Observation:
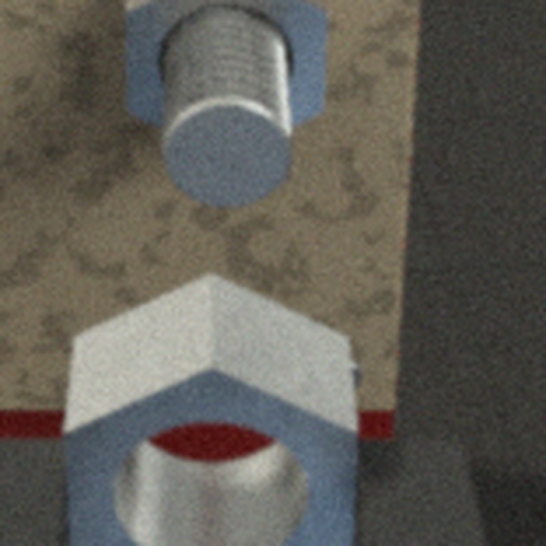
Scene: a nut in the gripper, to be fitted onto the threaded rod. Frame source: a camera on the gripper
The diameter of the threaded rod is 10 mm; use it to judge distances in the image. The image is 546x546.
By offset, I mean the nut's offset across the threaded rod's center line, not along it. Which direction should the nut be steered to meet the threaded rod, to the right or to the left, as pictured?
It should be steered to the right.
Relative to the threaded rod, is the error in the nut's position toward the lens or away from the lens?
Toward the lens
